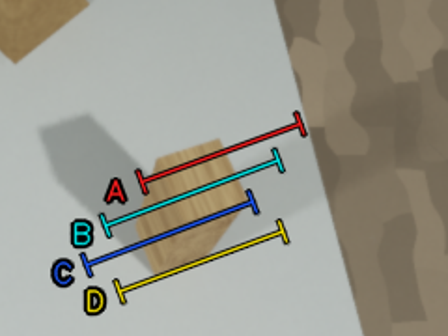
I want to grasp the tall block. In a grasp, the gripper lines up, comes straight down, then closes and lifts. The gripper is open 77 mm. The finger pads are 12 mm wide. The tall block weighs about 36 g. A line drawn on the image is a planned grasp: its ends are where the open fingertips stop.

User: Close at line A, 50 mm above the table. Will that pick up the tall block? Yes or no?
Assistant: No
